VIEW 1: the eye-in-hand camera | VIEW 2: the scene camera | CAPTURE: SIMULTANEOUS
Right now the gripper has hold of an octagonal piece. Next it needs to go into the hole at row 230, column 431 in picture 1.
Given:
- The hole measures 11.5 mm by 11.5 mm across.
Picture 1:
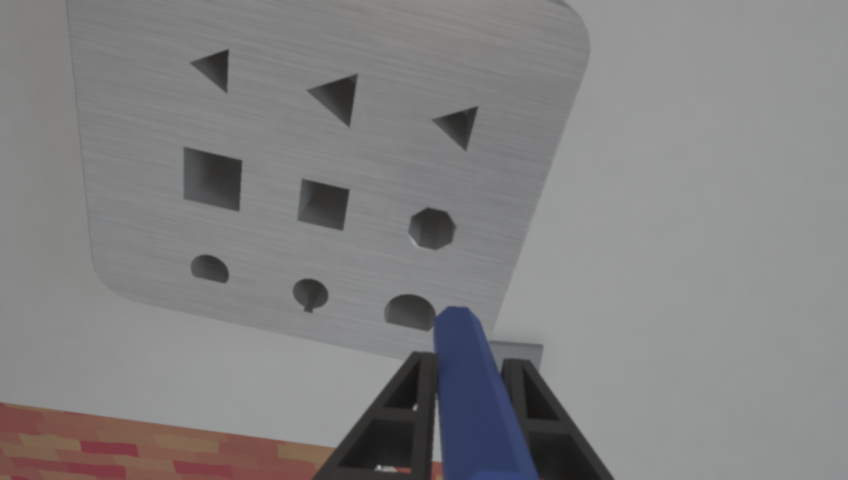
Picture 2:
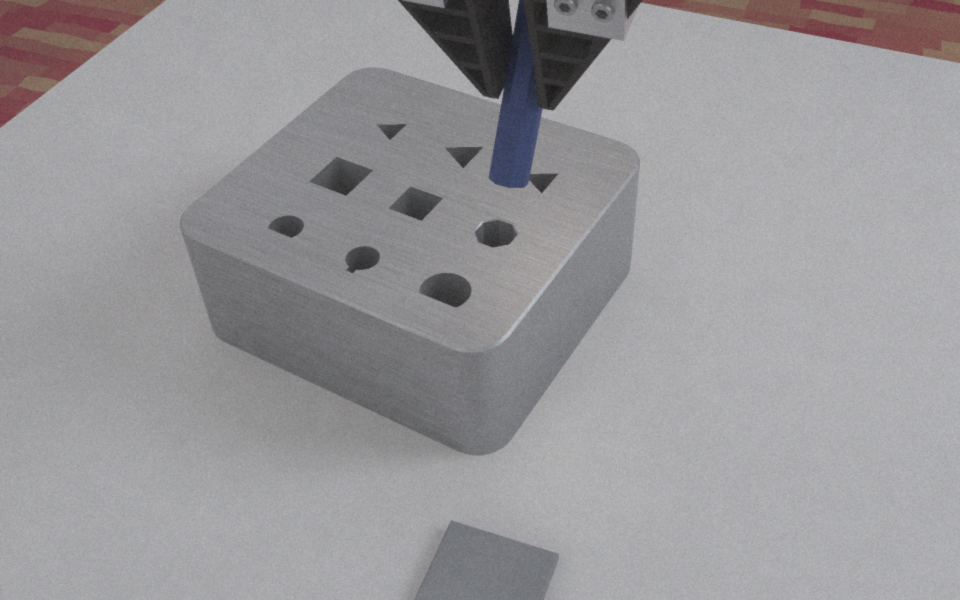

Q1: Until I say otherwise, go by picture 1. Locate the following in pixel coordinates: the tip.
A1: [456, 328]
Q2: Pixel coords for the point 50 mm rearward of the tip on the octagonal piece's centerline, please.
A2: [481, 446]
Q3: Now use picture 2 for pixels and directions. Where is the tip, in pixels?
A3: [508, 181]
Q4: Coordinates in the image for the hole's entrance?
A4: [495, 232]
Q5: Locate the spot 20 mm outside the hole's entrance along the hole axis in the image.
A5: [494, 178]
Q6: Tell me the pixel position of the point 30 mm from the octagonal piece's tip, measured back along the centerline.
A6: [528, 70]
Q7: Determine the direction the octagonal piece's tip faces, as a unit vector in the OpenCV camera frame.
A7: [-0.16, 0.89, 0.44]
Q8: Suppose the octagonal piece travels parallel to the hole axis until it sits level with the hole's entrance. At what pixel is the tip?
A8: [509, 257]
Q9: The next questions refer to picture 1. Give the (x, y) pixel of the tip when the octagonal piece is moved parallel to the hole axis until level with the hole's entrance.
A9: [459, 261]
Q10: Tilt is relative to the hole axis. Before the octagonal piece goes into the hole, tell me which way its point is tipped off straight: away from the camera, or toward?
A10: Away
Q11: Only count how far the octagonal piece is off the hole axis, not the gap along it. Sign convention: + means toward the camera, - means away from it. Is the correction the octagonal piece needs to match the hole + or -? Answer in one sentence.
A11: The correction is +.
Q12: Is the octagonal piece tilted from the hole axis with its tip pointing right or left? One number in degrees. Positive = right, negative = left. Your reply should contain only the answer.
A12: -3
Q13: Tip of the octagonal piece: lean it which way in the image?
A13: Right
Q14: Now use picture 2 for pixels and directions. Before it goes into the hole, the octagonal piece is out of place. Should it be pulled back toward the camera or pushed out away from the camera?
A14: Pushed out
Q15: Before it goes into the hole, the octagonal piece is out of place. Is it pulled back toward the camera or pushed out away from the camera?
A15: Pulled back
